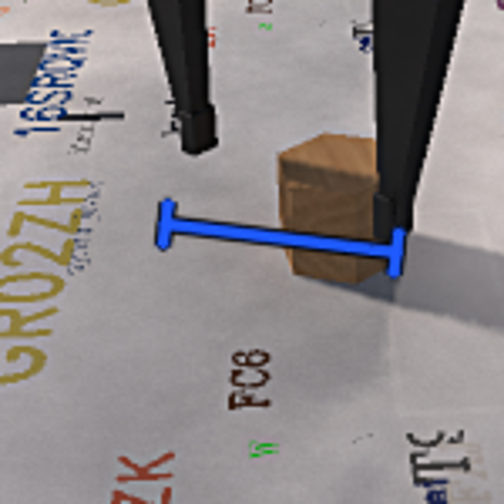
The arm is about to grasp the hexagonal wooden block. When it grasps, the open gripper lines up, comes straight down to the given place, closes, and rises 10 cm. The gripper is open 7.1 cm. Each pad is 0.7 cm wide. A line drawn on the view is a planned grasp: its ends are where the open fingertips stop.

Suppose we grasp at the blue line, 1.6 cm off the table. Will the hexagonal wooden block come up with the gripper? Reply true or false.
false
